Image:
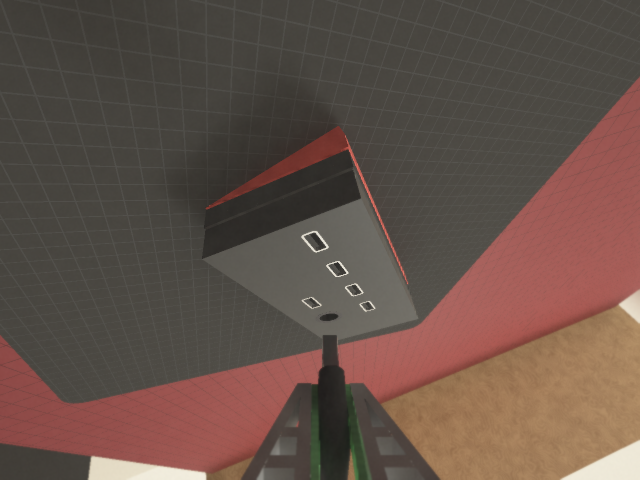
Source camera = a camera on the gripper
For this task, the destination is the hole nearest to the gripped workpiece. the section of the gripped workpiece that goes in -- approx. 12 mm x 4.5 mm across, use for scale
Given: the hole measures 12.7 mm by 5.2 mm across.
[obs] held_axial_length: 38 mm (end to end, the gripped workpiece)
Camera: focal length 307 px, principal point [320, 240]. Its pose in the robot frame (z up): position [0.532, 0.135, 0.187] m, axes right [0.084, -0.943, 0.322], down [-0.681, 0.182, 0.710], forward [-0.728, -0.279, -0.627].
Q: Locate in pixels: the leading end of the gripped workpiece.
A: [329, 346]
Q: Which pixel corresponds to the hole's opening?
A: [315, 242]
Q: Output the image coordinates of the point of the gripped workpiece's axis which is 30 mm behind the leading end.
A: [333, 453]
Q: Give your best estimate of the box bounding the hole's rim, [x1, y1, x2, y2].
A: [303, 231, 327, 251]
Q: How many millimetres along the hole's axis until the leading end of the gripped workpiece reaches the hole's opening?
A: 43.3 mm
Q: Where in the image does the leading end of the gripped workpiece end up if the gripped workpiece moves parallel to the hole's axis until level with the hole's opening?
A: [313, 238]
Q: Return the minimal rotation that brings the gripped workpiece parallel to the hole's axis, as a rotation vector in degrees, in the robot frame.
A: [8, -17, 4]
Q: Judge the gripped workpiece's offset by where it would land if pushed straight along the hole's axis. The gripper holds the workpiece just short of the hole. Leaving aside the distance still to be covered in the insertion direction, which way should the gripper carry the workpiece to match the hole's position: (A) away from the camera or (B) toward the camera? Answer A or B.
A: A
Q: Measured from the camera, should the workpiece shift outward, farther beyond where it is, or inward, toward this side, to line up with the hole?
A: Outward
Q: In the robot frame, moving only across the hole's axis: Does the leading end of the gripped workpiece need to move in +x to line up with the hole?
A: no
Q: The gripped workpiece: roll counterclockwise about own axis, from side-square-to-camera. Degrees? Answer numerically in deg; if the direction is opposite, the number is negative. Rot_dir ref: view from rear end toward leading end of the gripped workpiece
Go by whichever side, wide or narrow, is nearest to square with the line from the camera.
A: -4
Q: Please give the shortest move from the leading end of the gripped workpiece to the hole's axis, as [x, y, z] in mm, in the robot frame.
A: [-2.3, -0.9, -0.1]
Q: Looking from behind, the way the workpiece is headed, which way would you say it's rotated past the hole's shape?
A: Clockwise.
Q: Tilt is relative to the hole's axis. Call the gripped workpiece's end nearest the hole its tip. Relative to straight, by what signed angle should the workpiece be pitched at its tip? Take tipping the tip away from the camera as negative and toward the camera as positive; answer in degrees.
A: +18°
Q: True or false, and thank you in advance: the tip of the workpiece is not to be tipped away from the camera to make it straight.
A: True
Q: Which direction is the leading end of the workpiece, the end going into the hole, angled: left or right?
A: right
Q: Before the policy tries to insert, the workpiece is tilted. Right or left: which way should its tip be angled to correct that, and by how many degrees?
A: Left, 5 degrees
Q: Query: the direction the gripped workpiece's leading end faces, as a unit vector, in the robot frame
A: [-0.19, -0.32, -0.93]
